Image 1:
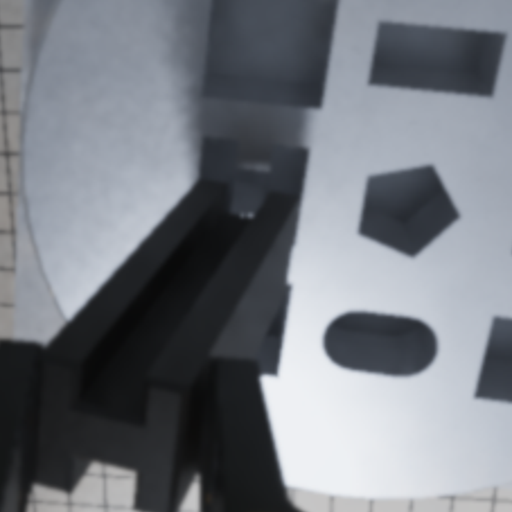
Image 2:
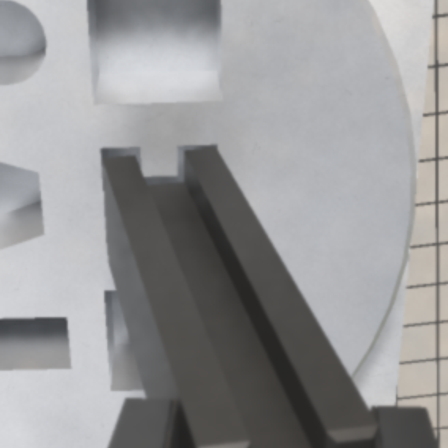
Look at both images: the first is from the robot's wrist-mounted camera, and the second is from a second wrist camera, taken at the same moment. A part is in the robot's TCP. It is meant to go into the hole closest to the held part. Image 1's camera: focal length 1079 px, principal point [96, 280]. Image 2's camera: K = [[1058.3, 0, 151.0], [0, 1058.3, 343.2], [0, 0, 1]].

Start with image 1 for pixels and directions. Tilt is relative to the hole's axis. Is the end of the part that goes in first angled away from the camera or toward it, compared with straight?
away
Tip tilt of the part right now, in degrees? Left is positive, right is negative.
-10°
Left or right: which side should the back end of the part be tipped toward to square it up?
Right
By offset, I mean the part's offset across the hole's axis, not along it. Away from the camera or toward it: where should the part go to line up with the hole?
Toward it
